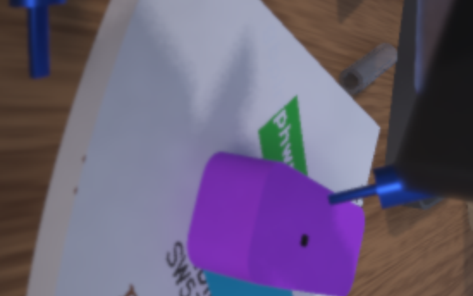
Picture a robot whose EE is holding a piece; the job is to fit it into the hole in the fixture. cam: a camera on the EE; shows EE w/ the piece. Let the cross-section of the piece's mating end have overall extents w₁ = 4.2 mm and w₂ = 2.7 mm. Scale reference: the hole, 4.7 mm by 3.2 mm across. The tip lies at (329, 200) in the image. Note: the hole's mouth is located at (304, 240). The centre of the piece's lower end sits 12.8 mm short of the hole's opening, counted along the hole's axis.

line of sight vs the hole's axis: 64°
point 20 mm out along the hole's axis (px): (368, 254)
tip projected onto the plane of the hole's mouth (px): (286, 192)
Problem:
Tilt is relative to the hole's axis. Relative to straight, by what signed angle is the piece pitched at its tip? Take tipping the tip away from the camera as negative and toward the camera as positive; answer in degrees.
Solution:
+17°
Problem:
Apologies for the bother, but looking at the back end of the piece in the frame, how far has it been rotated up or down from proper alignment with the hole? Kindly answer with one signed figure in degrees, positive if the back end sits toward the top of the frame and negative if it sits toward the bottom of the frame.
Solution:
+24°
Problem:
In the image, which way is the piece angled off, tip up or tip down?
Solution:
Tip down
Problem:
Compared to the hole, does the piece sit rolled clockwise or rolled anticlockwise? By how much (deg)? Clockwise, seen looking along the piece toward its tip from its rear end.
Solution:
Can't tell exactly from this view: somewhere between 5° clockwise and 43° anticlockwise. I'd look again from closer, or from another side.
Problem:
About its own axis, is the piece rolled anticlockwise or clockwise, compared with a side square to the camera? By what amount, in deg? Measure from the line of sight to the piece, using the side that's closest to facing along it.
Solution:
Can't tell exactly from this view: probably between 50° clockwise and 2° clockwise. A closer look or another angle would help.
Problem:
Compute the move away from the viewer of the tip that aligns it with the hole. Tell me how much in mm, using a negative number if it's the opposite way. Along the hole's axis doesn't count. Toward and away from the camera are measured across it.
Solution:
16.3
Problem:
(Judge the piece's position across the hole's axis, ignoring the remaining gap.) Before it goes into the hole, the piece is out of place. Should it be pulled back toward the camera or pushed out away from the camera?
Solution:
Pushed out
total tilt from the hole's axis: 29°
